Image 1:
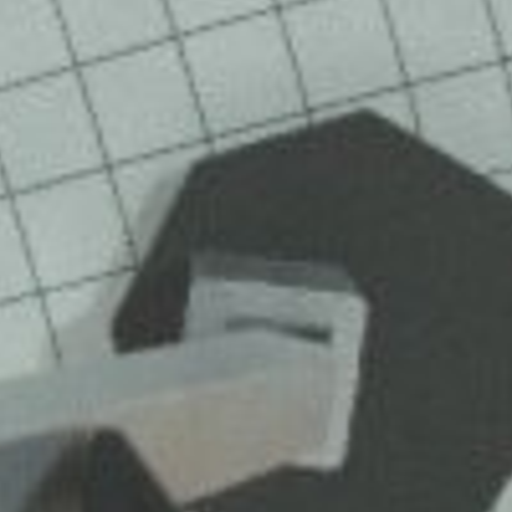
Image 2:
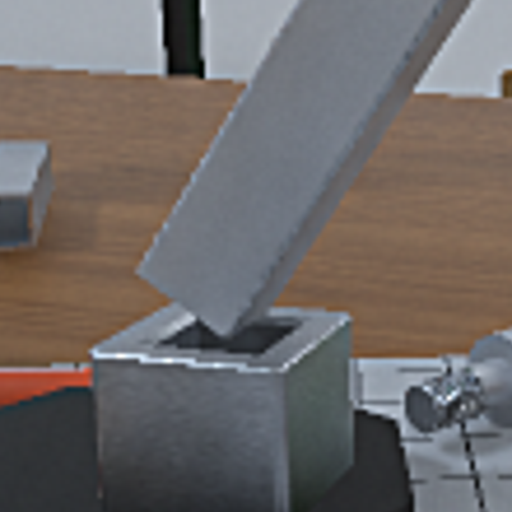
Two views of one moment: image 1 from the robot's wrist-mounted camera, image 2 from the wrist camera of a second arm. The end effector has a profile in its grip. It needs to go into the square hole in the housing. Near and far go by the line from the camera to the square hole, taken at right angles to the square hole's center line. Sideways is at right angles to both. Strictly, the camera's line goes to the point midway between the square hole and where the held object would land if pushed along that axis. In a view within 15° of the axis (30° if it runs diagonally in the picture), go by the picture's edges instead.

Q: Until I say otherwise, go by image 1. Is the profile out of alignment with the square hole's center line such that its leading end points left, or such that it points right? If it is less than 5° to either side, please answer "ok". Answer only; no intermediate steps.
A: Right

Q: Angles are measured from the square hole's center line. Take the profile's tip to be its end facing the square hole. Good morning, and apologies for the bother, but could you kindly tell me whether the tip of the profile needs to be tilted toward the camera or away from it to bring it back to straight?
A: Toward

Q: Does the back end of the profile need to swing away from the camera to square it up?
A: Yes

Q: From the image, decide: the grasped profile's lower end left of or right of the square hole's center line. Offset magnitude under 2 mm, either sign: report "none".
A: Right

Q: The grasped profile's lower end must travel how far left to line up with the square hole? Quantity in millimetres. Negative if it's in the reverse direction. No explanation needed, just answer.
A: 3

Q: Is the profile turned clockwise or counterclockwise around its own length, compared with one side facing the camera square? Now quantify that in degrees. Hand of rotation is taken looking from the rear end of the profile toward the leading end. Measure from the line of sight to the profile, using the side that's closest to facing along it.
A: Clockwise, 28°
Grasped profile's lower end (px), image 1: (289, 389)
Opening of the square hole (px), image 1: (269, 375)
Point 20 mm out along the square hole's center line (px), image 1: (276, 406)
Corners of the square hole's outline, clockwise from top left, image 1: (225, 319), (326, 331), (311, 430), (213, 418)
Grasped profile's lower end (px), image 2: (206, 289)
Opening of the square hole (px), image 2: (226, 331)
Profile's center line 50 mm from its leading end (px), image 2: (345, 66)
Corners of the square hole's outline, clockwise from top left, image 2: (146, 342), (199, 311), (301, 320), (256, 352)
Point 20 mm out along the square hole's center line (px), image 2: (220, 223)
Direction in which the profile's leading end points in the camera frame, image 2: [-0.57, 0.73, 0.38]
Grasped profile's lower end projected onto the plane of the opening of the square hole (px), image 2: (208, 329)
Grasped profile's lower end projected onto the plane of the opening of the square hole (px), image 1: (286, 377)
